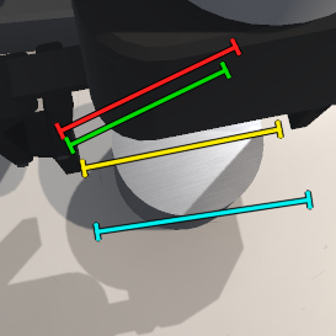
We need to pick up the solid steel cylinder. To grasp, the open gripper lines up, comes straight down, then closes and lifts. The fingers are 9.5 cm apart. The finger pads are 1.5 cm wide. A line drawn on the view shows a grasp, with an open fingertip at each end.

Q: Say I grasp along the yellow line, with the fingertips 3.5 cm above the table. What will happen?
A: It's held firmly, and lifts cleanly.
